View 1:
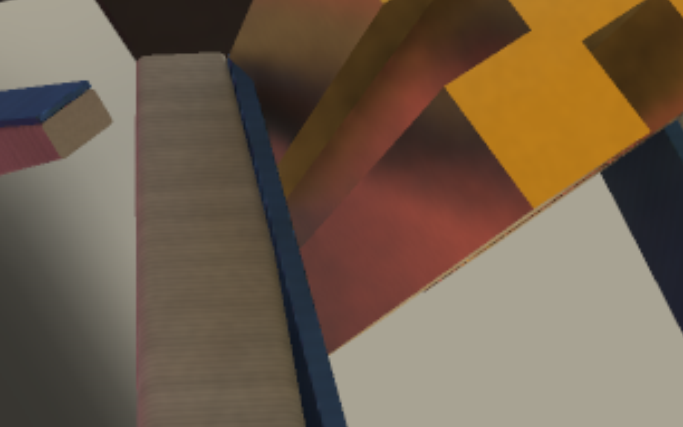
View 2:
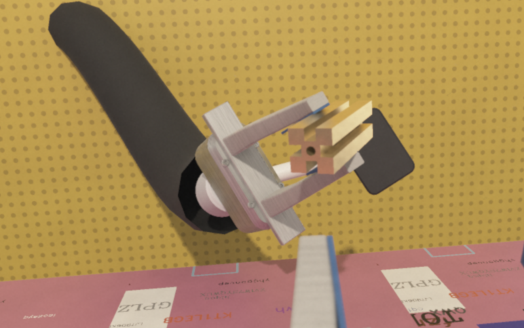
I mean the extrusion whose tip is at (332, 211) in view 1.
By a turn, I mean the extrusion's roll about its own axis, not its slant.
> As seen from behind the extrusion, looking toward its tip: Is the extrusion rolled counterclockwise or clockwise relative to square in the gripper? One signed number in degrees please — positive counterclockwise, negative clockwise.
29.3
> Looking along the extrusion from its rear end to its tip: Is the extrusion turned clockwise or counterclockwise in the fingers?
Counterclockwise
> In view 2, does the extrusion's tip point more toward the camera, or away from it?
Toward
